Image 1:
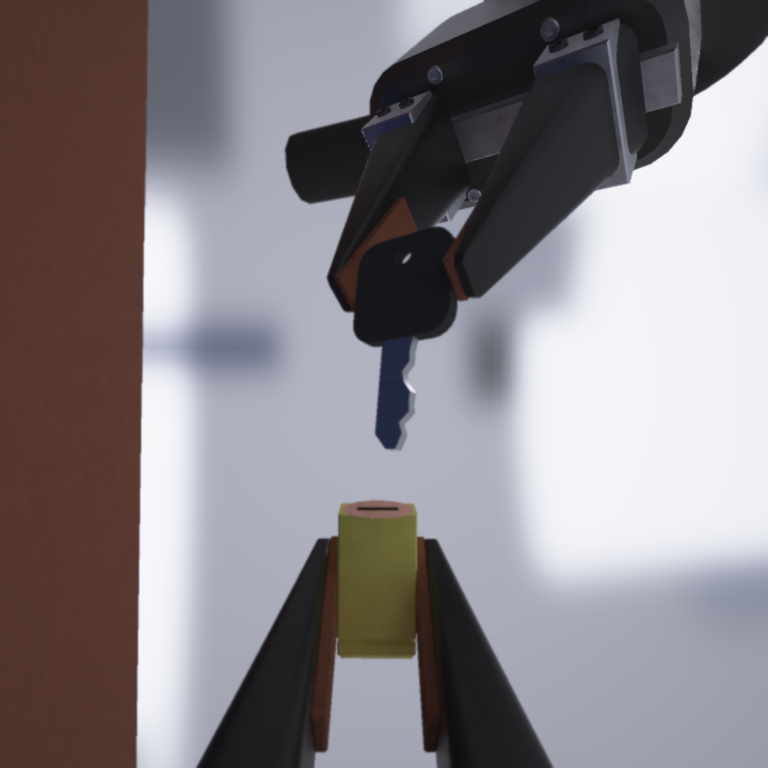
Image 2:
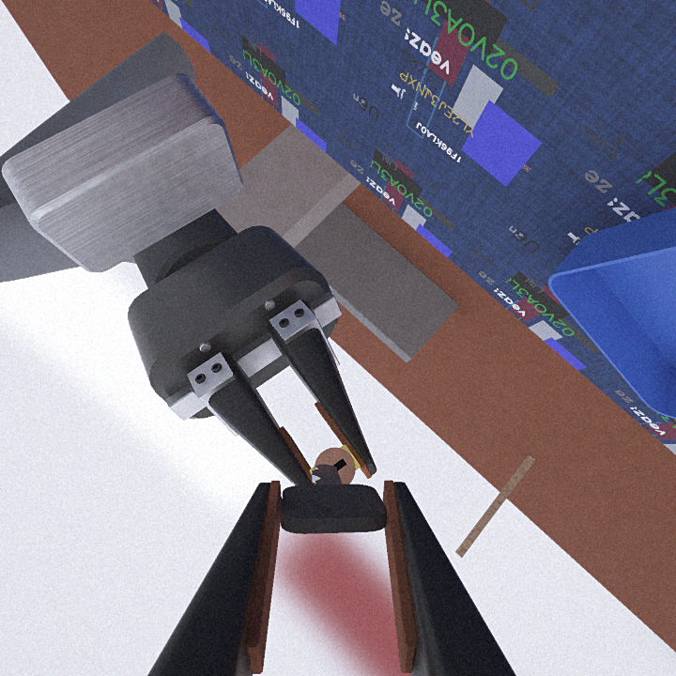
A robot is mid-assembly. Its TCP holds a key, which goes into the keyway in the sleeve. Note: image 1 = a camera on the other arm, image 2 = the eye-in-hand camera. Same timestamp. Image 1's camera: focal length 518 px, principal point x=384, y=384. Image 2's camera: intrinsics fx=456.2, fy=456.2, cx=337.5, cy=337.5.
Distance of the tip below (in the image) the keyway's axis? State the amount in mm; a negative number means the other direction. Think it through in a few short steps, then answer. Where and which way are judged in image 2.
Tip at x=322, y=467, keyway at x=334, y=468
Gap along the axis ≈ 11.8 mm
Pushed straight in, it lands at x=324, y=468
Its miss has a component of 0.1 px up in the image
Scale that way ≈ 3.14 px/mm
Offset = 0.1 / 3.14 = 0.0 mm
Answer: 0.0
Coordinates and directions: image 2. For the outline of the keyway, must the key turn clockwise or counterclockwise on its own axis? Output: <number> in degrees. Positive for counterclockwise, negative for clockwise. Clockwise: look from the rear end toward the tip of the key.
35
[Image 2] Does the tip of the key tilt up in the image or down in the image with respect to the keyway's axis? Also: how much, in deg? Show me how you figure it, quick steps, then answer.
Tip at x=322, y=467
30 mm back along its center line: x=330, y=500
If it were straight, that would be at x=317, y=465
The difference has a component of 35.3 px down in the image
At about 4.33 px/mm, that's 35.3 / 4.33 = 8.2 mm
Its rear end leans asin(8.2 / 30) = 16° that way, so its tip points up in the image
Answer: Up, 16 deg
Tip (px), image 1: x=393, y=449
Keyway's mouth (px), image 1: x=377, y=509
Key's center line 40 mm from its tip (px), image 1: x=406, y=261
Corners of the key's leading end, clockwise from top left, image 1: x=385, y=449, x=395, y=448, x=401, y=450, x=391, y=450
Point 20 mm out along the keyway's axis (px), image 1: x=378, y=406
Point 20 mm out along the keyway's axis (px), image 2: x=333, y=467
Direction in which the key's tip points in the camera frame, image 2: [-0.10, 0.02, 1.00]
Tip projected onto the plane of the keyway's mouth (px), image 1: x=392, y=511
